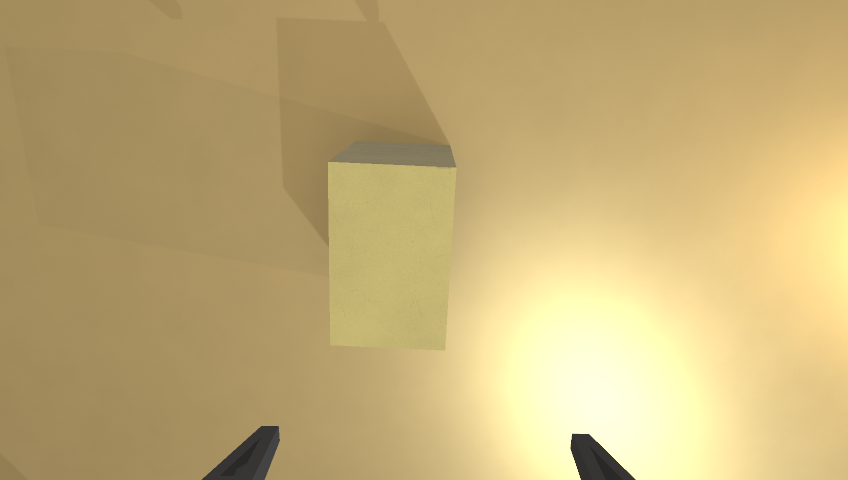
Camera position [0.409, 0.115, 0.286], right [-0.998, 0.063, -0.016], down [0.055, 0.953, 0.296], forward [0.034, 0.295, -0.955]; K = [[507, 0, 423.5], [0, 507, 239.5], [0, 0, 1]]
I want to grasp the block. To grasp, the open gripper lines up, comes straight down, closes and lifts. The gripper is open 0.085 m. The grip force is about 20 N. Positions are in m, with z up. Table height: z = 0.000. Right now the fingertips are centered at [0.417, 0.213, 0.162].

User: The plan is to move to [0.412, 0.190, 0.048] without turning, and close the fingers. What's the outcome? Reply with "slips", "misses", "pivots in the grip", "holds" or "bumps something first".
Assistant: bumps something first

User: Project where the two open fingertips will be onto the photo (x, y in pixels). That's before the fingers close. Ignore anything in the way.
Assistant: [347, 241] and [520, 245]

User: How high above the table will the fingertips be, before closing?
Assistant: 0.048 m

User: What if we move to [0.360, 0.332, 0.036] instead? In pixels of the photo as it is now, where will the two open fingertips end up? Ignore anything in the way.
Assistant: [464, 457] and [607, 460]

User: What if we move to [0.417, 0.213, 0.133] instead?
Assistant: [303, 378] and [549, 384]

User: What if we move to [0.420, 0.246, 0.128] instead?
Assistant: [308, 450] and [535, 456]

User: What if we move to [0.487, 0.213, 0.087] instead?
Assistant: [170, 327] and [364, 331]
